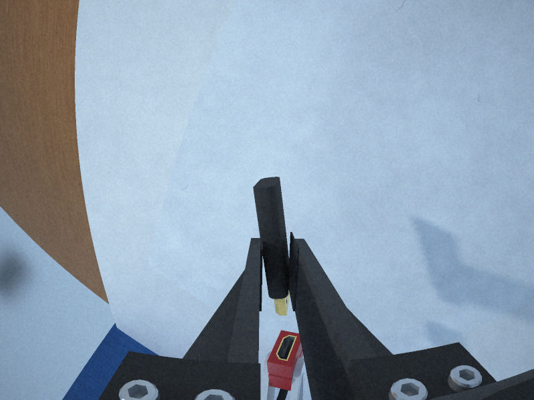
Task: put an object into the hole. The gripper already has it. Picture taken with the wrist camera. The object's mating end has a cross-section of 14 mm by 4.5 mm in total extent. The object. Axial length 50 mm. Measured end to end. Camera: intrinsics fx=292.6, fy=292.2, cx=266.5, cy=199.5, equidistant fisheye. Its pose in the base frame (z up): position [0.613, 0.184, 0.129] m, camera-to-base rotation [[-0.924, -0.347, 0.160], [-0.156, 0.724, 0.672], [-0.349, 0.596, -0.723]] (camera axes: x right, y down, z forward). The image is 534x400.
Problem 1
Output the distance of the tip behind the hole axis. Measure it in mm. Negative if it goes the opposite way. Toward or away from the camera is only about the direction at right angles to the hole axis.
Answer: -1.9
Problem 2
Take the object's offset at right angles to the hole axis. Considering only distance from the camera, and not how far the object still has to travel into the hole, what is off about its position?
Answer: It is too close to the camera
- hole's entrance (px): (285,347)
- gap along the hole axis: 29.1 mm
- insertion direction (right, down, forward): [0.06, 0.93, 0.37]
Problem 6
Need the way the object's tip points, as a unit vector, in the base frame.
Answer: [-0.41, 0.84, 0.36]
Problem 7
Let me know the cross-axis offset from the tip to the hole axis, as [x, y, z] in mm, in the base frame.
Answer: [-0.1, 0.5, -2.0]
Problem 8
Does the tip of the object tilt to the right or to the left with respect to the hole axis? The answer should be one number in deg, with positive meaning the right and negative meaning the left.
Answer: 4
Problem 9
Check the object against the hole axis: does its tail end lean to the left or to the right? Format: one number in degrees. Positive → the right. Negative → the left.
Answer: -4
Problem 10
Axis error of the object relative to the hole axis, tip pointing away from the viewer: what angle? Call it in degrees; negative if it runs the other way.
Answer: -8
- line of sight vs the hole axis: 39 degrees
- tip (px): (282,305)
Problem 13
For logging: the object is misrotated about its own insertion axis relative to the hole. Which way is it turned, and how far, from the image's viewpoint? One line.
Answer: counterclockwise 11 degrees
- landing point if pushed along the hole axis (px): (284,350)
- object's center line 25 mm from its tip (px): (275,249)
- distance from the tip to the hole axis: 2.0 mm
